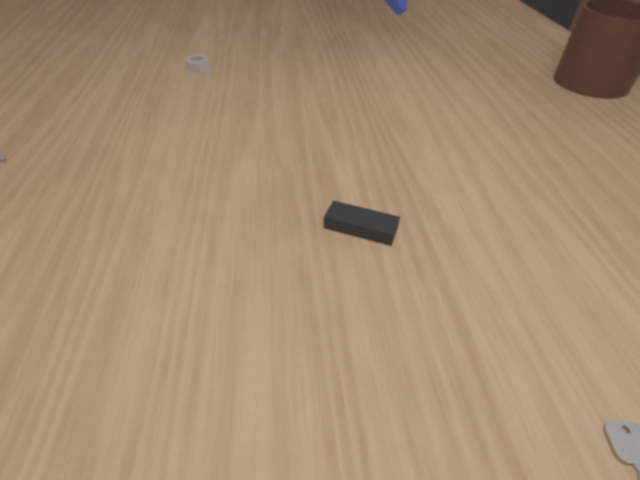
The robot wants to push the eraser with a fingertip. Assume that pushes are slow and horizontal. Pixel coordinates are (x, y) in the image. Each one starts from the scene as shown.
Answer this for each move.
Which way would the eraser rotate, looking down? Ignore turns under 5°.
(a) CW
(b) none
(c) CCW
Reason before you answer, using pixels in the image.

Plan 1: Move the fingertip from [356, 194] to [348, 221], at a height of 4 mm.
Center of mass: [361, 222]
Looking along the push, its line passes 10 mm right of the center of mass.
Pushing on the right turns it counterclockwise.
Answer: c

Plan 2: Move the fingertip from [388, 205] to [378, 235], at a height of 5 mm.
Center of mass: [361, 222]
Looking along the push, its line passes 15 mm left of the center of mass.
Pushing on the left turns it clockwise.
Answer: a
